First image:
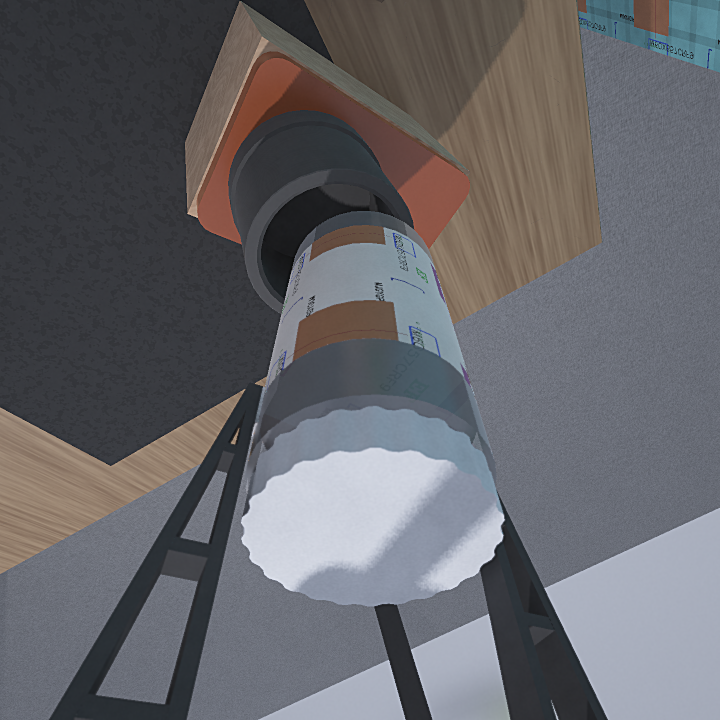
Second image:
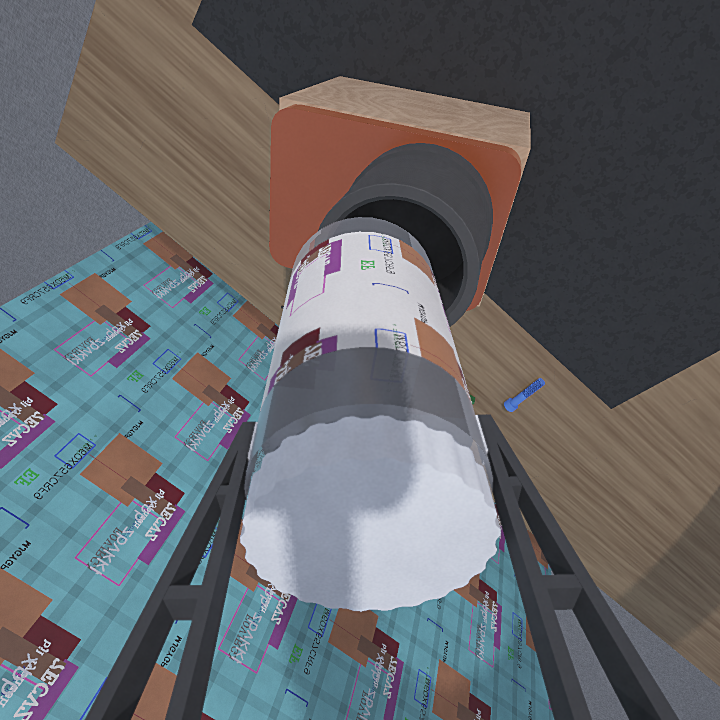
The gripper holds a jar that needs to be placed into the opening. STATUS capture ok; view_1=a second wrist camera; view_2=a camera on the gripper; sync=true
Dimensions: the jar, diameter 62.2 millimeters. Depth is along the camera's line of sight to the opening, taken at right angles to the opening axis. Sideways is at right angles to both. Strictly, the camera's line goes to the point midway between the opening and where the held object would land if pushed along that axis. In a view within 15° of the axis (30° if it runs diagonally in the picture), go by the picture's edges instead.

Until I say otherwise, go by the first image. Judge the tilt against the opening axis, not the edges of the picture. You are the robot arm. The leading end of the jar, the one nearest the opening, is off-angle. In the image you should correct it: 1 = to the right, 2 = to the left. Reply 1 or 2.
2
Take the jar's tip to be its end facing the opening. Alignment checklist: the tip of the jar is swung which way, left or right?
right
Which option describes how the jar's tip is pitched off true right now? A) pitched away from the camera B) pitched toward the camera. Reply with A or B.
A
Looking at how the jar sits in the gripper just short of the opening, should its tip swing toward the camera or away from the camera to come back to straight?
Its tip should swing 12° toward the camera.
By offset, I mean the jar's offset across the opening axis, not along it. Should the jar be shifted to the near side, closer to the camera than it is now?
Yes
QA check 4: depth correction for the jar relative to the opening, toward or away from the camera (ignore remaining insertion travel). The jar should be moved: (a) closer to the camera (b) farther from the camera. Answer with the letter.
a
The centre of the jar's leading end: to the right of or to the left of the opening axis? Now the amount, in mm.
right, 7.6 mm
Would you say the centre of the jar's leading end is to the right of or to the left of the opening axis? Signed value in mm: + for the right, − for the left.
7.6
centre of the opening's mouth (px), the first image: (333, 255)
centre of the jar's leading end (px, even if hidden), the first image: (363, 278)
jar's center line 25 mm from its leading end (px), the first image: (364, 307)
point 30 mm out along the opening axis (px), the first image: (349, 292)
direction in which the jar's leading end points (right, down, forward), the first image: [-0.01, -0.59, 0.81]
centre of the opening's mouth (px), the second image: (392, 270)
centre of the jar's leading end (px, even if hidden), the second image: (362, 284)
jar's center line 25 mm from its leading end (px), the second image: (363, 313)
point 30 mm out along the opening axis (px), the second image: (377, 300)
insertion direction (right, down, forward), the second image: [0.27, -0.56, 0.78]
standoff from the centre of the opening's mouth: 16.3 mm
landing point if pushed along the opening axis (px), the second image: (371, 269)
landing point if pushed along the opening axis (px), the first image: (353, 259)
